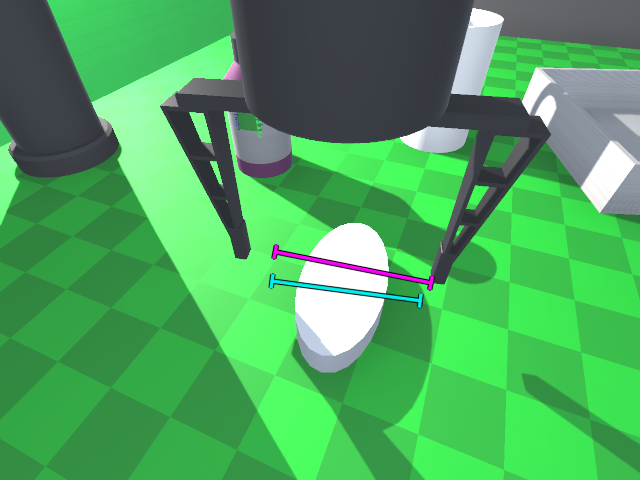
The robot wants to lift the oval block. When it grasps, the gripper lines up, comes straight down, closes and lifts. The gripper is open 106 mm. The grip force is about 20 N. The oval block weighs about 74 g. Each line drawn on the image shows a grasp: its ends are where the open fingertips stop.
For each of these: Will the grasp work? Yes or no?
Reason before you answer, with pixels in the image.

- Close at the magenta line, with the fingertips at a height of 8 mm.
Open fingertips: [275, 251] and [431, 282]
Way in: clear.
The fingers overlap it by 11 mm from their tips.
Width at the pads: 49 mm
Once gripped, the pads press on it about 10° from head-on.
Weight: about 74 g
Center of mass: [343, 287], 20 mm horizontally from the middle of where it's gripped
The pads can hold that.
Answer: Yes
